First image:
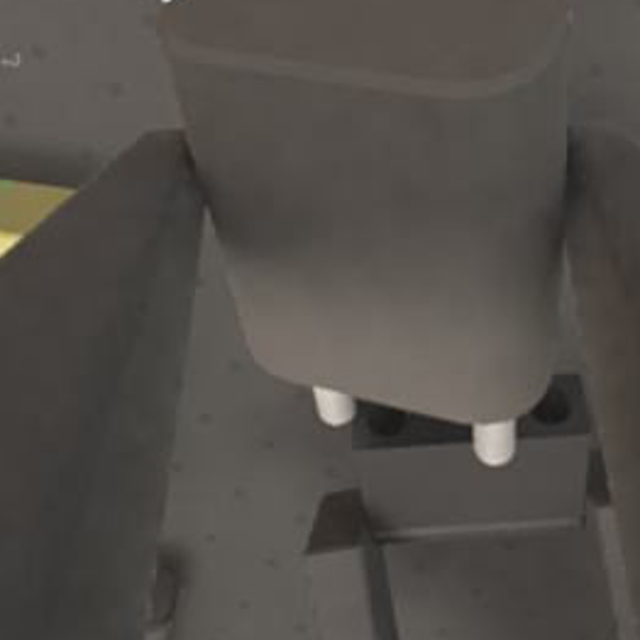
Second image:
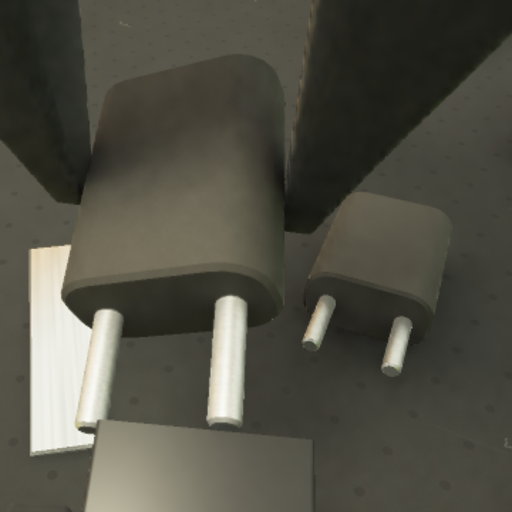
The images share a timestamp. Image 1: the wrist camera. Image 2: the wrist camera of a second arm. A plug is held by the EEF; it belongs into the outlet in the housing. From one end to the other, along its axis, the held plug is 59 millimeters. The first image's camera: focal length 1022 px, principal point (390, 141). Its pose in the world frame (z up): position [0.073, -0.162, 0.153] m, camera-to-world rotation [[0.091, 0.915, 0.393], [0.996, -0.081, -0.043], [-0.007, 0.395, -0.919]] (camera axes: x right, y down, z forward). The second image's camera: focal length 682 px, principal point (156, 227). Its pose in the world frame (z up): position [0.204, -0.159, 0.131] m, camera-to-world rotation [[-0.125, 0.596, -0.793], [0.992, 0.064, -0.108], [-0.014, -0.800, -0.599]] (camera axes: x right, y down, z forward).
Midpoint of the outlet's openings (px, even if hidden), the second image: (203, 439)
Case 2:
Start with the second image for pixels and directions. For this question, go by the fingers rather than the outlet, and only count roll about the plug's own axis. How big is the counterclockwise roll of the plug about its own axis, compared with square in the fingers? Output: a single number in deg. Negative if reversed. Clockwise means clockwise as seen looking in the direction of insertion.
-20
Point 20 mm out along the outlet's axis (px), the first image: (461, 301)
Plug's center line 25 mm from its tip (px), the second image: (173, 264)
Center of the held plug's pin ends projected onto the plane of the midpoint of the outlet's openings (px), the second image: (154, 429)
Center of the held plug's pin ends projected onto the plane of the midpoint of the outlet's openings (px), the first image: (414, 430)
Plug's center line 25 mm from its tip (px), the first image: (396, 289)
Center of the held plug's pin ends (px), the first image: (414, 429)
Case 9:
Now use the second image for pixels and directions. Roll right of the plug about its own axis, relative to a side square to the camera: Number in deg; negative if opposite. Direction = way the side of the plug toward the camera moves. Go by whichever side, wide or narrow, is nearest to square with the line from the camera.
-26
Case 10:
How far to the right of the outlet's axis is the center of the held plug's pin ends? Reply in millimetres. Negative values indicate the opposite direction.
-6.5
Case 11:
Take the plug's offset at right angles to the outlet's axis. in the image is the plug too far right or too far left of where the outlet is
too far left
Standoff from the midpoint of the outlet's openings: 0.2 mm
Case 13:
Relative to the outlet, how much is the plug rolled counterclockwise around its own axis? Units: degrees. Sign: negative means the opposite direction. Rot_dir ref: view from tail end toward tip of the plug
-20
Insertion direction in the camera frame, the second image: [-0.11, 0.82, -0.57]
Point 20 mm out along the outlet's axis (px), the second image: (213, 304)
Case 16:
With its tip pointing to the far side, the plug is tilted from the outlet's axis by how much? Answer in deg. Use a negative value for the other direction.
0
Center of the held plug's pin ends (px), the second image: (154, 428)
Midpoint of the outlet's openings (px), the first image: (468, 411)
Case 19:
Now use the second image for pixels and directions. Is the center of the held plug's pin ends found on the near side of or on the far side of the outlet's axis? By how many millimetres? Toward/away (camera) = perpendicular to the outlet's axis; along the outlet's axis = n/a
1.7 mm to the near side
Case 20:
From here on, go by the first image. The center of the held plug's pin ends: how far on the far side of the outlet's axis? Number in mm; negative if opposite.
-1.9
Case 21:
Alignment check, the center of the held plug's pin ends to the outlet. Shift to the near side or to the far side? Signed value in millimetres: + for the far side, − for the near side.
1.9
